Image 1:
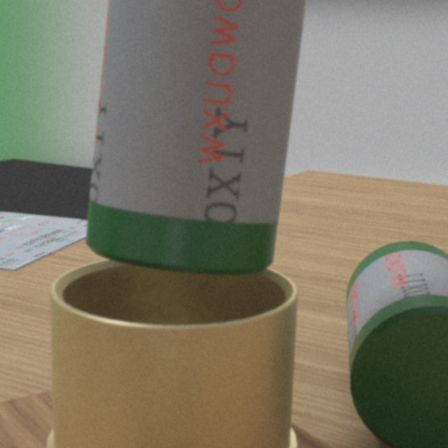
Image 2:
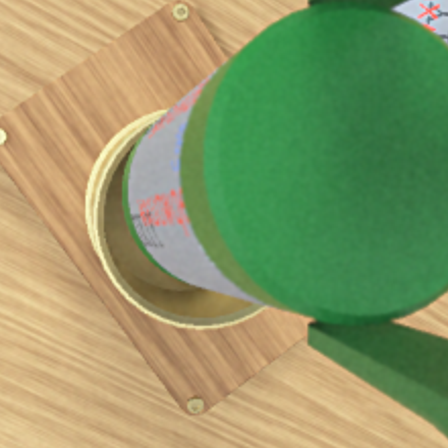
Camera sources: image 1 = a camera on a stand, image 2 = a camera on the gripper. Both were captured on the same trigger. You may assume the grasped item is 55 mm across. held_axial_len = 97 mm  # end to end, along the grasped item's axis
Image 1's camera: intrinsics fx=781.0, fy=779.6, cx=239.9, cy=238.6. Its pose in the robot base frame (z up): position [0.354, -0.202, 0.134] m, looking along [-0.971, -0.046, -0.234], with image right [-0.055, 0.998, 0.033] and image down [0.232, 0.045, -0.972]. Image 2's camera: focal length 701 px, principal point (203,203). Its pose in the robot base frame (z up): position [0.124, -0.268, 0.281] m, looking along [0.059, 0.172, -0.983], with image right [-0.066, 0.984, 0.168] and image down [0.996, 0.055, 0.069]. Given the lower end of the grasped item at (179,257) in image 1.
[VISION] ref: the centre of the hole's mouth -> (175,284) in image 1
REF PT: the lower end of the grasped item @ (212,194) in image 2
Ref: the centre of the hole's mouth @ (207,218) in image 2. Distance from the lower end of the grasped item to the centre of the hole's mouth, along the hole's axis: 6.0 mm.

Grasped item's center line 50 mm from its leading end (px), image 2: (269,182)

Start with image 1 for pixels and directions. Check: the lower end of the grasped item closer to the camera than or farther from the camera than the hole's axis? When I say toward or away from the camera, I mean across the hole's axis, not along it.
Farther

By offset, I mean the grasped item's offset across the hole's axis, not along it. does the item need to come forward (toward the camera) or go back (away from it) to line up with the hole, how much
forward, 8 mm
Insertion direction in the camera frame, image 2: [-0.17, -0.07, 0.98]
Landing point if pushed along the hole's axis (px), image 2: (208,193)

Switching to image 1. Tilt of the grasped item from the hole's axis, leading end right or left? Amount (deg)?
Left, 5°

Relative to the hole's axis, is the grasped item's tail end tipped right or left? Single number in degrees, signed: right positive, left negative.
5
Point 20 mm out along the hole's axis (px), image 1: (176,216)
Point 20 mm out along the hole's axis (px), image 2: (219,224)
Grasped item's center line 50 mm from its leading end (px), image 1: (198,86)
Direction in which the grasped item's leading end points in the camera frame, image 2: [-0.25, 0.05, 0.97]

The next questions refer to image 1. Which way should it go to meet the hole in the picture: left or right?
Left

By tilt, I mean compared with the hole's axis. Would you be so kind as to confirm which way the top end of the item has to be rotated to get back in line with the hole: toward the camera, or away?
Toward

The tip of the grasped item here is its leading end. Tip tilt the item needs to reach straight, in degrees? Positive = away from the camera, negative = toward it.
+6°
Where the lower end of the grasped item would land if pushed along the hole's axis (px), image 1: (179,277)
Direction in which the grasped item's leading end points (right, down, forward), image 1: [-0.12, 0.99, 0.12]
